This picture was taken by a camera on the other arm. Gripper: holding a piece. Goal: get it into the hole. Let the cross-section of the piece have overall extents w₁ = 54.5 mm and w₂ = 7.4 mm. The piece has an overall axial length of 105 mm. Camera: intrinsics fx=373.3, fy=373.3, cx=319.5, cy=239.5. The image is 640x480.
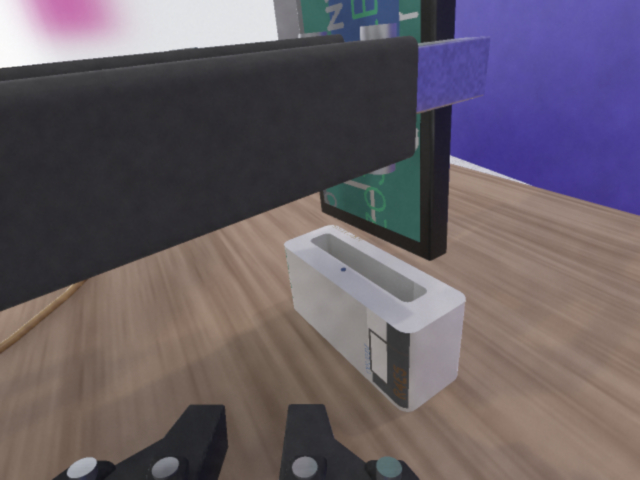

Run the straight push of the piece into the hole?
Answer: No. Shift the piece 5.3 mm left and 6.5 mm to the far side. Then guide it straight in.
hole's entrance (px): (360, 262)
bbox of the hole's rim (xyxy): [307, 232, 430, 304]
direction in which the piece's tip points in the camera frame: [0.12, 0.89, 0.44]
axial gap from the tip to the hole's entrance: 16.6 mm
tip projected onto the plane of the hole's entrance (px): (375, 271)
